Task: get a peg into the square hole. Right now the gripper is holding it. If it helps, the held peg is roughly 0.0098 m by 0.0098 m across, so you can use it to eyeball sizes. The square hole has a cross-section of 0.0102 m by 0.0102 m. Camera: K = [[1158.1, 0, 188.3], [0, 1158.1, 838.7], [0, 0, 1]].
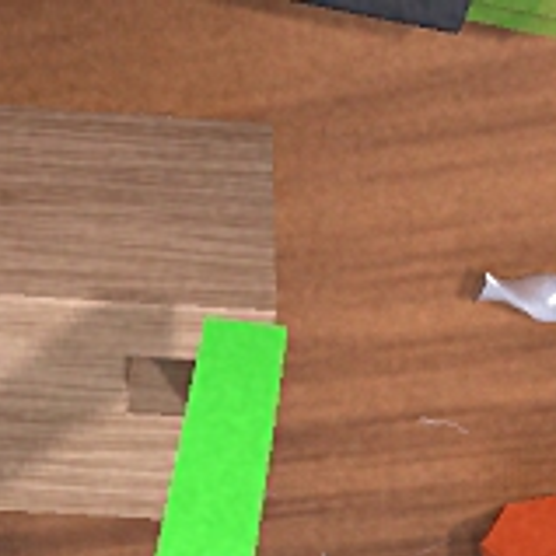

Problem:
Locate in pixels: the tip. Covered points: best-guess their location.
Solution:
(242, 357)
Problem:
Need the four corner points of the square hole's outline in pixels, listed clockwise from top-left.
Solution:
(127, 358), (196, 362), (192, 419), (126, 415)
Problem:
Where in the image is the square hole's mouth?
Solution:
(160, 389)
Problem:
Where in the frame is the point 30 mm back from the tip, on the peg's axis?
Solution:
(211, 534)
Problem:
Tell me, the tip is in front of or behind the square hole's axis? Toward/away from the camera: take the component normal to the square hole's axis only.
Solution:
In front
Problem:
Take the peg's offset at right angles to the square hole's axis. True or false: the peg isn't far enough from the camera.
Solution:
True
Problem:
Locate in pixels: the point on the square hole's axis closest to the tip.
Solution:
(153, 507)
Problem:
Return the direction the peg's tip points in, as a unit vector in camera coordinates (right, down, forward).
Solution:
[0.14, -0.85, 0.51]
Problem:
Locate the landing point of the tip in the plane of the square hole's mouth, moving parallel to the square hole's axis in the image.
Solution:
(242, 236)
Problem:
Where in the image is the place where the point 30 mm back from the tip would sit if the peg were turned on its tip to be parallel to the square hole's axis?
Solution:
(242, 534)
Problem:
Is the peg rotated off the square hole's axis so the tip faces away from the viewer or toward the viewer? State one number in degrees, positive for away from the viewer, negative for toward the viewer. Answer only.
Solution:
-1
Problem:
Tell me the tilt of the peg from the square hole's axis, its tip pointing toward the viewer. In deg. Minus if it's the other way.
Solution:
1
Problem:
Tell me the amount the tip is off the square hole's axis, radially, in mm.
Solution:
26.8 mm
